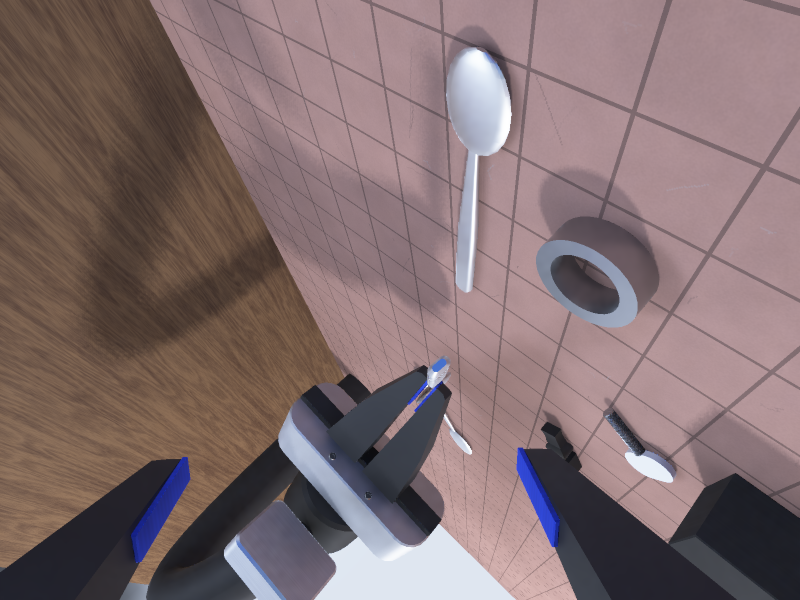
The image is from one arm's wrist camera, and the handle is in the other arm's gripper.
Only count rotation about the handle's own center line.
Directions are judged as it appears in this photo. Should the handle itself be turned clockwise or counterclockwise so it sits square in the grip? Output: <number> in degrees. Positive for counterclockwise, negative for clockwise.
+4
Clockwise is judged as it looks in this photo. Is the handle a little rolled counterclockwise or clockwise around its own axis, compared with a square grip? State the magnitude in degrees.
4 degrees clockwise
